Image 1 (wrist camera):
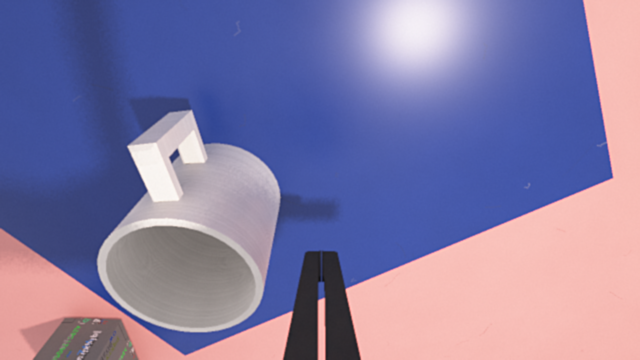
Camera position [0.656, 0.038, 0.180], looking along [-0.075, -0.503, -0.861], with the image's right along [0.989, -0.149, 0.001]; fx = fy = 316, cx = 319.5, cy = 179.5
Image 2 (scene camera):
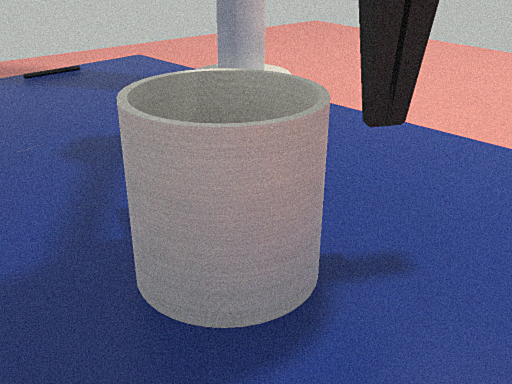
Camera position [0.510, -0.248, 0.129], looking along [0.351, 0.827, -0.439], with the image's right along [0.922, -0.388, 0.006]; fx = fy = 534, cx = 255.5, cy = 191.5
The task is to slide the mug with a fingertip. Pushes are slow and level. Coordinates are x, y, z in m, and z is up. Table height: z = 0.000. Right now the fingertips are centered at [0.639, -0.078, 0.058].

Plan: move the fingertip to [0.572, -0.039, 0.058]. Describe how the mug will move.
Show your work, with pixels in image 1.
The push goes from [321, 253] to [170, 210].
In image 1, it goes mostly left.
The center of mass is at [207, 216]. Projected to the push's height, it's at [191, 247].
The push's line passes above the center of mass.
Pushing left, above the center of mass, turns it counterclockwise.
Answer: It slides, and turns counterclockwise by about 40° (seen from above).
